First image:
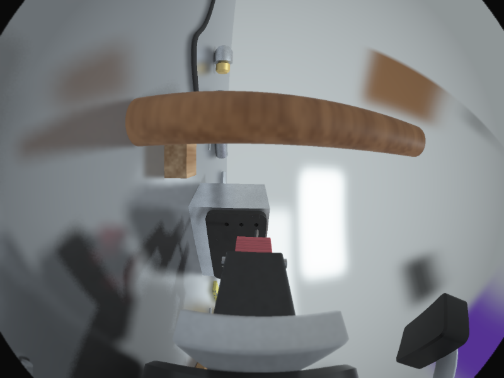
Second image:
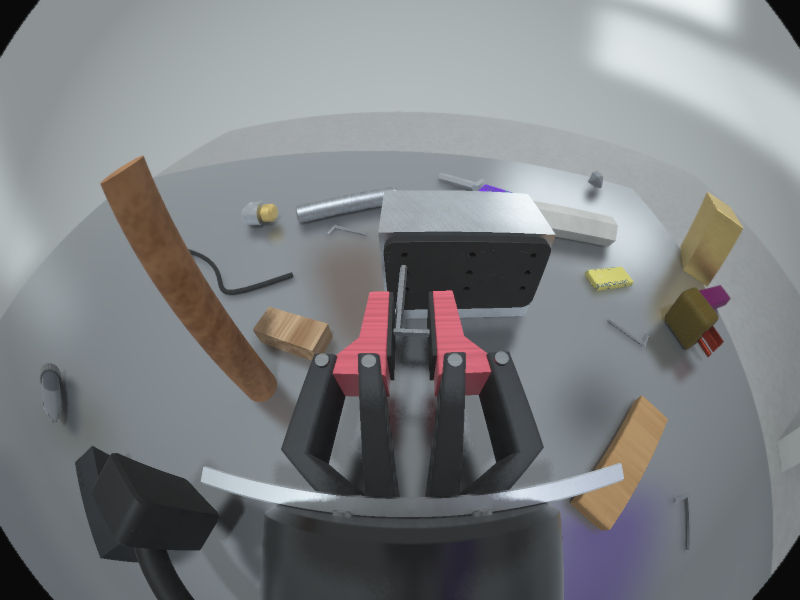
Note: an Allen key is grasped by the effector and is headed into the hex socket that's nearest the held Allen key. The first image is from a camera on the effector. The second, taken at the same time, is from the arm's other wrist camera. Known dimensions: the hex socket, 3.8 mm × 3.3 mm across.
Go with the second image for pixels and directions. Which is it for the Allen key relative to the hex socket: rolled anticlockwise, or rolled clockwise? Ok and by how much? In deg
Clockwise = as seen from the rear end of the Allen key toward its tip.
Can't tell exactly from this view: probably between 37 degrees clockwise and 8 degrees anticlockwise. I'd look again from closer, or from another side.
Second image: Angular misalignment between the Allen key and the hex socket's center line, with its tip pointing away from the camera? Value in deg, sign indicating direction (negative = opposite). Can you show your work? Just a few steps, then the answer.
If it were straight, the Allen key would be seen about 41° from end-on
It's seen about 47° from end-on
Its rear end leans 47 - 41 = 6° further from the camera, so its tip points nearer to the camera
So: -6
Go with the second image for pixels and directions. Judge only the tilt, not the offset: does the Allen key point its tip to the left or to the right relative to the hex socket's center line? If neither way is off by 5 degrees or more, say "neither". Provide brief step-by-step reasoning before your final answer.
Tip at (403, 266)
30 mm back along its center line: (398, 323)
If it were straight, that would be at (403, 319)
The difference has a component of 4.7 px to the left
At about 2.64 px/mm, that's 4.7 / 2.64 = 1.8 mm
Its rear end leans asin(1.8 / 30) = 3° that way, so its tip points to the right
So: neither
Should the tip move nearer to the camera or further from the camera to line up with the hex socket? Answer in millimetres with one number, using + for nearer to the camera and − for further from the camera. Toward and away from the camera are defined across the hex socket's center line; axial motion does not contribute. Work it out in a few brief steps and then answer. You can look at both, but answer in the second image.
The second image: tip at (403, 266), hex socket at (405, 255)
The first image: tip at (256, 230), hex socket at (256, 225)
Let g be the gap along the axis, d the offset away from the second image's camera, and s the offset to the right in the second image
s ≈ -0.5 mm
In the second image it looks 4.9 mm out along the axis: 0.63 g + 0.78 d = 4.9
In the first image it looks 0.0 mm across the axis (right is positive): -0.99 d - 0.15 s = 0.0
Solving: g = 7.7 mm, d = 0.1 mm
So: 0.1
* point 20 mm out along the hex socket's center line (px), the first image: (257, 242)
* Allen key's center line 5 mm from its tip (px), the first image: (256, 234)
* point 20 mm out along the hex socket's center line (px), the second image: (404, 285)
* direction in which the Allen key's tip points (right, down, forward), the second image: [0.07, -0.78, 0.62]
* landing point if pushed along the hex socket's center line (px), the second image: (404, 255)
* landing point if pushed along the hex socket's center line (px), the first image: (256, 224)
